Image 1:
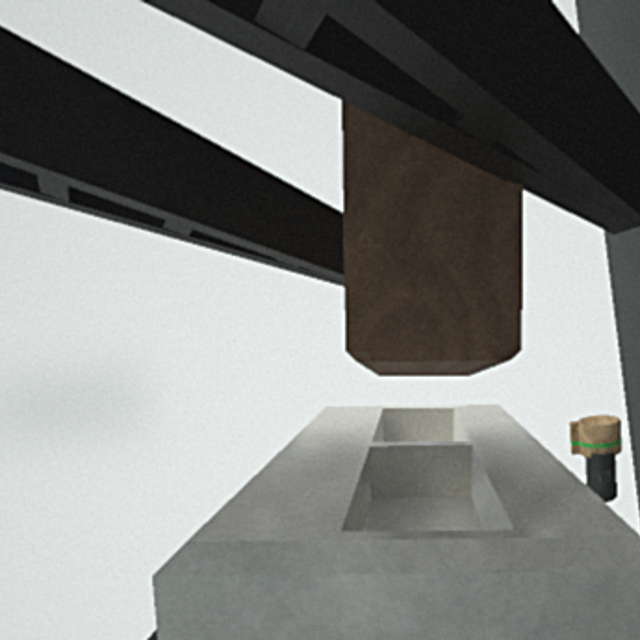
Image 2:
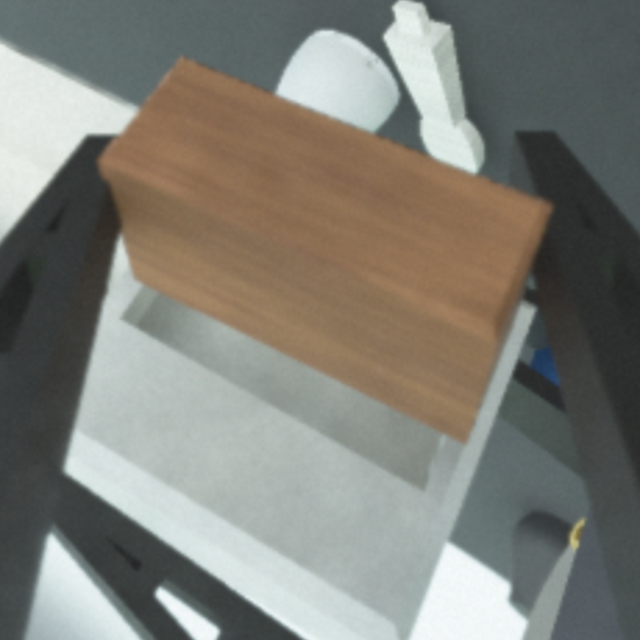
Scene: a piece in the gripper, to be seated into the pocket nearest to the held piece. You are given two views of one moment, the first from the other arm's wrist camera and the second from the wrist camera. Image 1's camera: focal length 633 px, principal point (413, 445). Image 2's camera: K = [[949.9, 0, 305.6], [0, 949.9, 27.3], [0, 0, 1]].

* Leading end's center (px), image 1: (428, 370)
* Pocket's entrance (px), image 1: (423, 476)
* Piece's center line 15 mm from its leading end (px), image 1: (427, 221)
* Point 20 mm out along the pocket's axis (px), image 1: (422, 286)
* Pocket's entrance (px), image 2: (296, 344)
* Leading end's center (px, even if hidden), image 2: (320, 303)
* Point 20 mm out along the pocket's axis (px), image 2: (312, 262)
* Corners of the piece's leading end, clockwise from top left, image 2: (205, 192), (504, 327), (461, 437), (144, 280)
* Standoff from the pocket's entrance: 11.5 mm
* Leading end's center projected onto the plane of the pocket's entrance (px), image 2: (310, 347)
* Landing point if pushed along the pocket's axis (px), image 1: (428, 480)

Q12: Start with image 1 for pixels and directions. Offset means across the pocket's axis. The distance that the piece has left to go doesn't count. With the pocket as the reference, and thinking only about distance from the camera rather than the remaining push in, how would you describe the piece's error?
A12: Closer to the camera than the target

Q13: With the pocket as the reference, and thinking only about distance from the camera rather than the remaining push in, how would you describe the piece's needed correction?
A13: Further from the camera

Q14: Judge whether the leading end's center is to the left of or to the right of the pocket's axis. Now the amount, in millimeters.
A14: 0.6 mm right

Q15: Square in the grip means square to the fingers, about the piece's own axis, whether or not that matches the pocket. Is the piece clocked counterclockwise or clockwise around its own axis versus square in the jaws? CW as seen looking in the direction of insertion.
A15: Clockwise

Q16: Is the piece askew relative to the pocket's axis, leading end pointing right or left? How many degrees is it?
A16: 0.0°

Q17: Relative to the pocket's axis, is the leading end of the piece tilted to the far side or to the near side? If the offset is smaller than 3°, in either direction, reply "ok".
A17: Near side

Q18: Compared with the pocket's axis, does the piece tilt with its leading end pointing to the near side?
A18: Yes

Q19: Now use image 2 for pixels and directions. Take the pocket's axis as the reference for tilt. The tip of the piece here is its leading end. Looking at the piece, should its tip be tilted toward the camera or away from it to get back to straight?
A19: away
